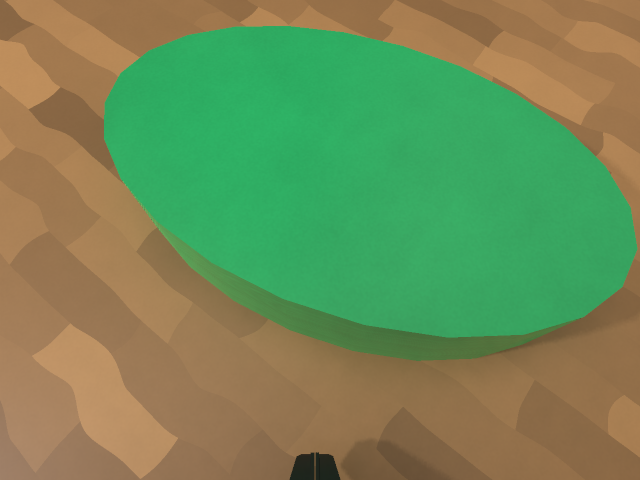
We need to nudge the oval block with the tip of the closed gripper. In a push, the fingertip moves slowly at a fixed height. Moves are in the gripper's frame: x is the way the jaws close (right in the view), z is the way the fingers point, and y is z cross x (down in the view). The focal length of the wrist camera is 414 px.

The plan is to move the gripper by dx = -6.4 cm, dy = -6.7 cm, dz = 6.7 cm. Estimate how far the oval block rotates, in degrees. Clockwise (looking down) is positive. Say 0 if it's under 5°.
8
